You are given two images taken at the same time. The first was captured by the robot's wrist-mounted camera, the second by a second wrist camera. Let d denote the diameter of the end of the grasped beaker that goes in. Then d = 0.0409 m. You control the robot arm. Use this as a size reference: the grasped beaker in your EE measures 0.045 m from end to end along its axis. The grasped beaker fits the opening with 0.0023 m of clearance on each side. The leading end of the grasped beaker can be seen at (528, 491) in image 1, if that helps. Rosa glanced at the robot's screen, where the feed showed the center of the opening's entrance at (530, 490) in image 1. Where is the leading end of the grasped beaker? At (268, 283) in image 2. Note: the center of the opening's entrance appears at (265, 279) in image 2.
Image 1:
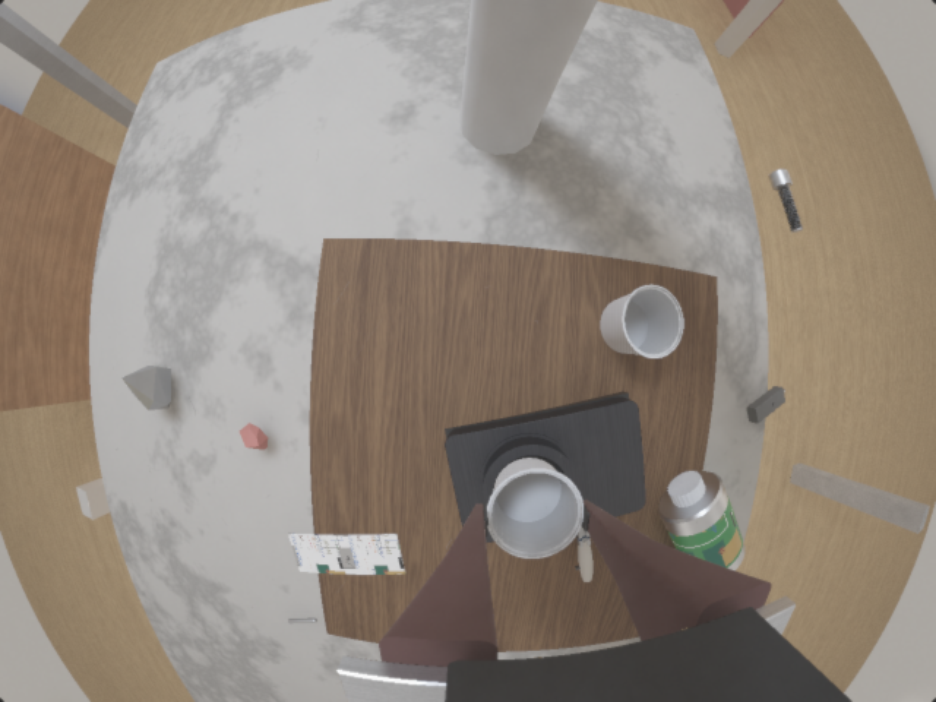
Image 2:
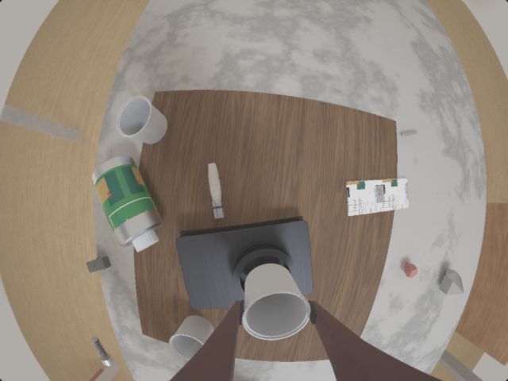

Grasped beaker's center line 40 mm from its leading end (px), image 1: (534, 512)
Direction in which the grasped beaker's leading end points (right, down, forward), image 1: [0.08, 0.12, 0.99]
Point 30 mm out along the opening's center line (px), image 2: (270, 295)
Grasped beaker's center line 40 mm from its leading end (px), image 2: (276, 313)
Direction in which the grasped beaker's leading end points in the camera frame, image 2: [-0.06, -0.11, 0.99]
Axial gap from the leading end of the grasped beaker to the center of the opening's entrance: 5.4 mm
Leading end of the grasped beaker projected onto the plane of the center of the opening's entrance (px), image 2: (268, 281)
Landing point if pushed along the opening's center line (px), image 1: (527, 487)

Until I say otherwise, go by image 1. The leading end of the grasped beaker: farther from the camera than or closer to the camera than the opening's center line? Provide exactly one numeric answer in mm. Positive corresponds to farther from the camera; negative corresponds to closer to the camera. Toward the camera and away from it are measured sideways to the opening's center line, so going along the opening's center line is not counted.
-2.1

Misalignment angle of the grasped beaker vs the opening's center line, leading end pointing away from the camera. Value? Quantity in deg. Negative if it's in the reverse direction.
8
